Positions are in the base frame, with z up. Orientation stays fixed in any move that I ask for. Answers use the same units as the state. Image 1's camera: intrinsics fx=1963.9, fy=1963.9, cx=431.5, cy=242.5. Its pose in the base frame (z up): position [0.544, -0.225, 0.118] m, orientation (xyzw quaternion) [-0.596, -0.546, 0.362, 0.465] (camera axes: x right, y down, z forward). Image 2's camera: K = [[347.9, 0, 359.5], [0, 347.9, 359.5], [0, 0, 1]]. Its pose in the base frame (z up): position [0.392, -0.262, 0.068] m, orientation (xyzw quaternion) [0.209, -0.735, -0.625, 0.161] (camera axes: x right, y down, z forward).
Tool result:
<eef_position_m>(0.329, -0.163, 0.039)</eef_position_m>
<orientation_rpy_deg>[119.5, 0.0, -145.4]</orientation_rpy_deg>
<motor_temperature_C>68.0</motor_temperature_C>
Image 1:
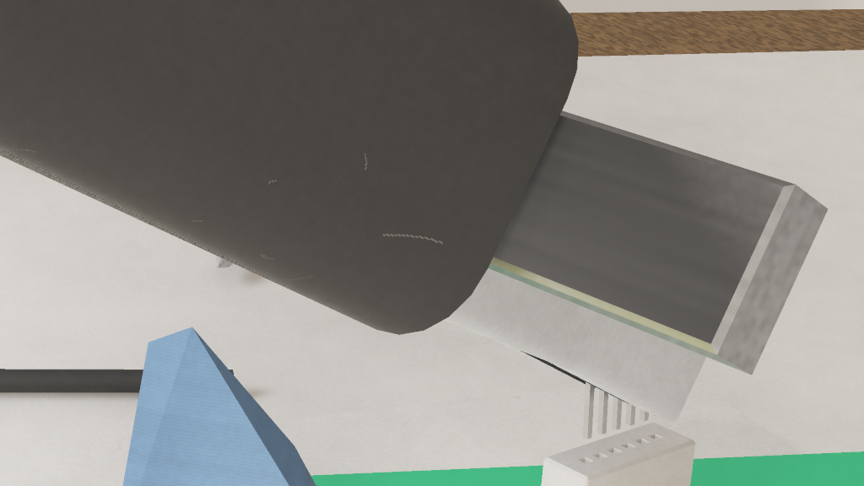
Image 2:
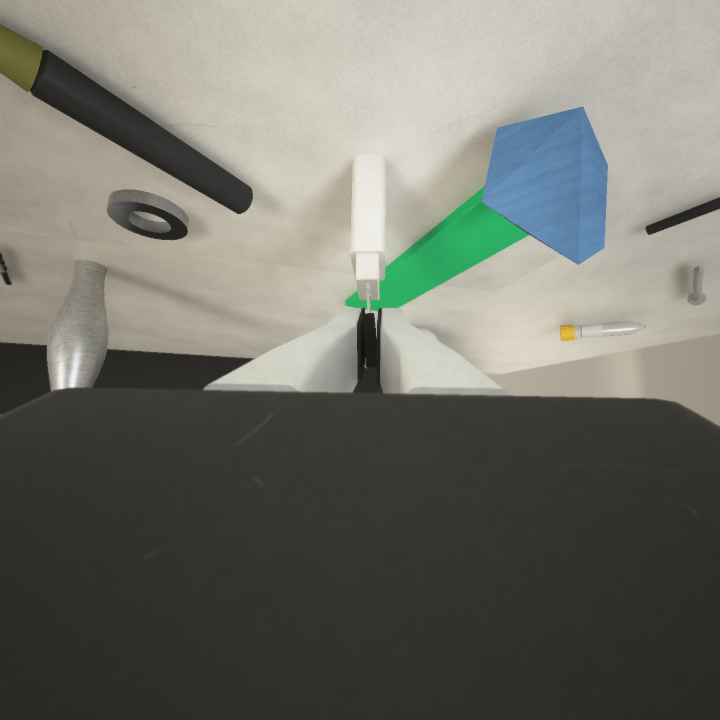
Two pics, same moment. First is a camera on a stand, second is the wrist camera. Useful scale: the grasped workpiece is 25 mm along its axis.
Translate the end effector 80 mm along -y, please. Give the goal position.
(0.329, -0.243, 0.039)
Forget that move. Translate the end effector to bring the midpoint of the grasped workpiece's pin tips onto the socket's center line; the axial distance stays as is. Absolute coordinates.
(0.329, -0.163, 0.039)
